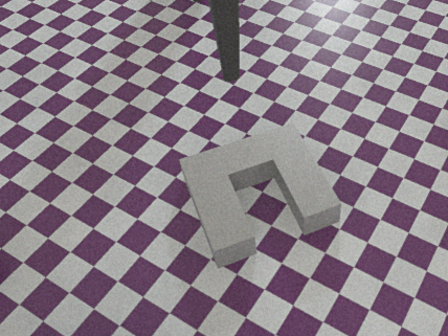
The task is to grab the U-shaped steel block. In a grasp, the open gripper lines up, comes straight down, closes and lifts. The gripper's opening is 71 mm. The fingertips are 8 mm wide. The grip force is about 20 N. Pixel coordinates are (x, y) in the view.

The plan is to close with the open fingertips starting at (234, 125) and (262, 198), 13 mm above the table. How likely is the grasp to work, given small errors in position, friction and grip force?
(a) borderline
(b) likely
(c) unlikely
a
